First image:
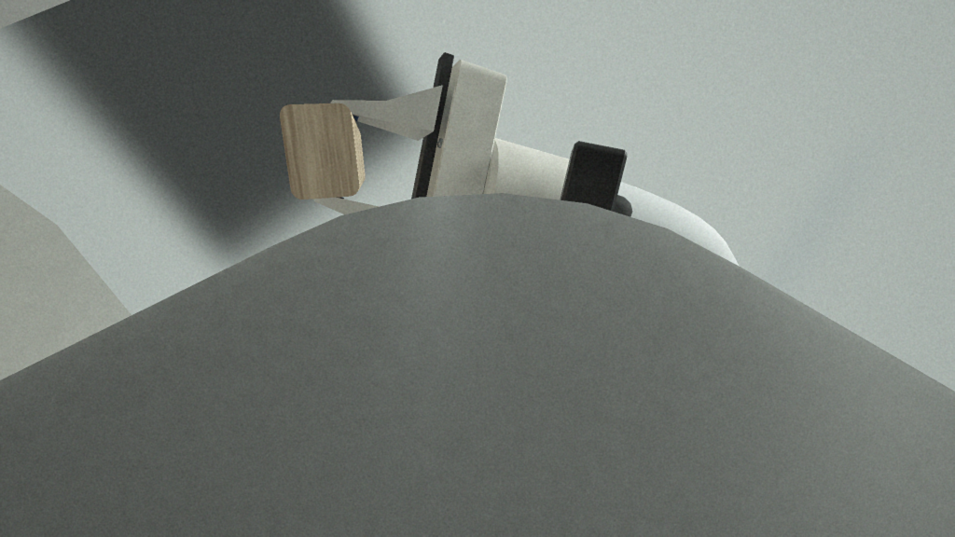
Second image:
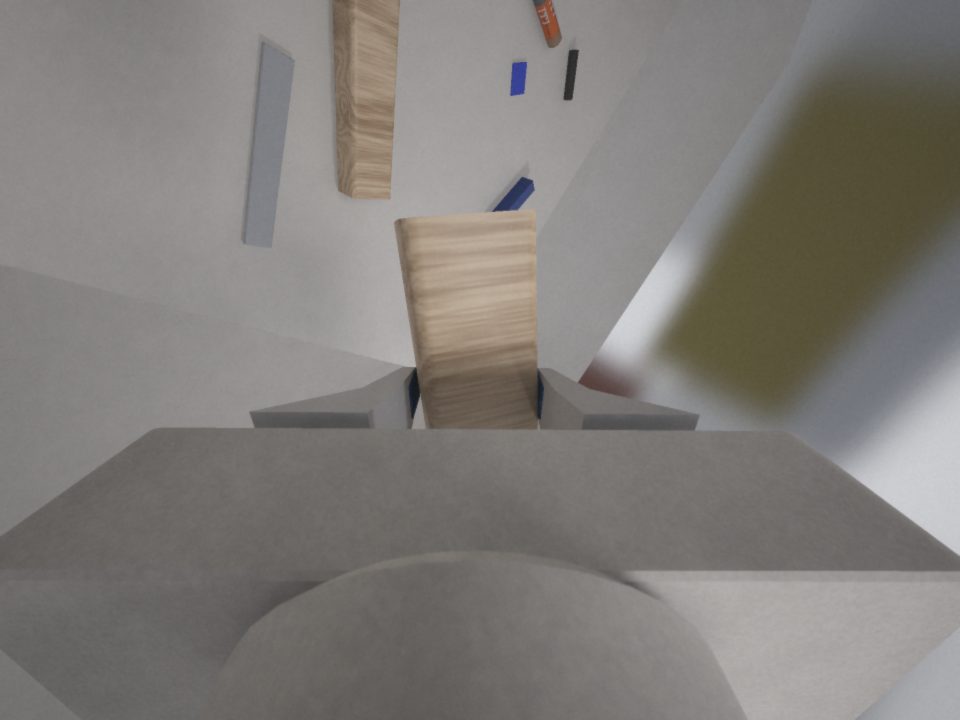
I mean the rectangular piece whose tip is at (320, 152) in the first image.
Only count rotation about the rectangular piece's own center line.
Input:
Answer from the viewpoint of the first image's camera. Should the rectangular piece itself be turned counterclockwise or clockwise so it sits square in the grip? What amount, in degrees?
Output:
clockwise, 16.5°
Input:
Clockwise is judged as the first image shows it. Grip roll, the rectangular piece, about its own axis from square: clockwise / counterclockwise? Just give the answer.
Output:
counterclockwise
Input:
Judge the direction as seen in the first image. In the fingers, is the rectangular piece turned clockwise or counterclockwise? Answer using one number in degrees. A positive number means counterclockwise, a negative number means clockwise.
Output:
16.5
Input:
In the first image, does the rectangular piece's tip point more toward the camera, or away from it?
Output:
toward
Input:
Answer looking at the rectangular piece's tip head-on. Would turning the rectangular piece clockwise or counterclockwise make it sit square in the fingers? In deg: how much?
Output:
clockwise, 16.5°
